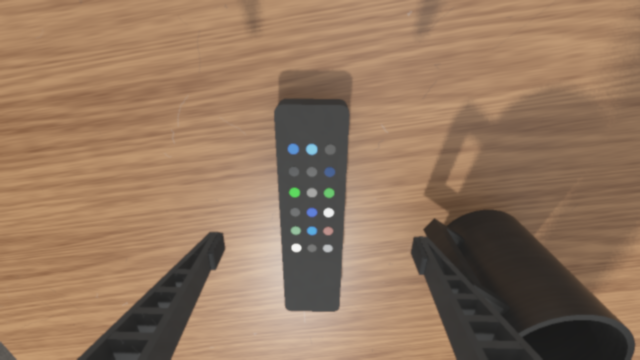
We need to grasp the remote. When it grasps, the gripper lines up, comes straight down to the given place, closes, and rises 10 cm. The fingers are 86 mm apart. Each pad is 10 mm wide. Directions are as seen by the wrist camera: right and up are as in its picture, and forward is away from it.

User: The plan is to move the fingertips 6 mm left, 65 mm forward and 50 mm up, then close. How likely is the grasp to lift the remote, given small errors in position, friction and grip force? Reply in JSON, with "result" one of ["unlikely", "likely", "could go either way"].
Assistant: {"result": "likely"}

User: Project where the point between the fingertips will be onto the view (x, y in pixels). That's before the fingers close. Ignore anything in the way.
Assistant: (310, 149)

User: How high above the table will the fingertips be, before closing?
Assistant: 12 mm
